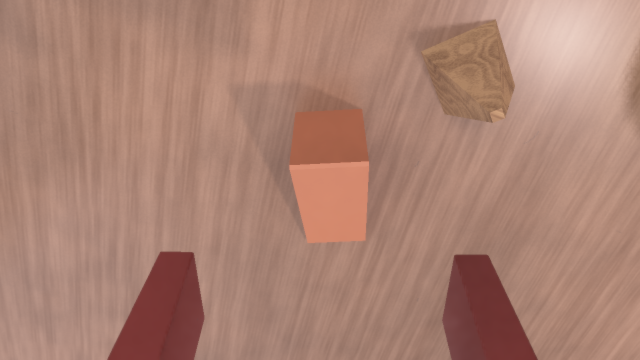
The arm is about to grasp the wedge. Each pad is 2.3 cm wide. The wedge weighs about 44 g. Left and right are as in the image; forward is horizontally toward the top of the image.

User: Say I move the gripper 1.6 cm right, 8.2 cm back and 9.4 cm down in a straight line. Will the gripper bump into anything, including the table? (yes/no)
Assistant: no
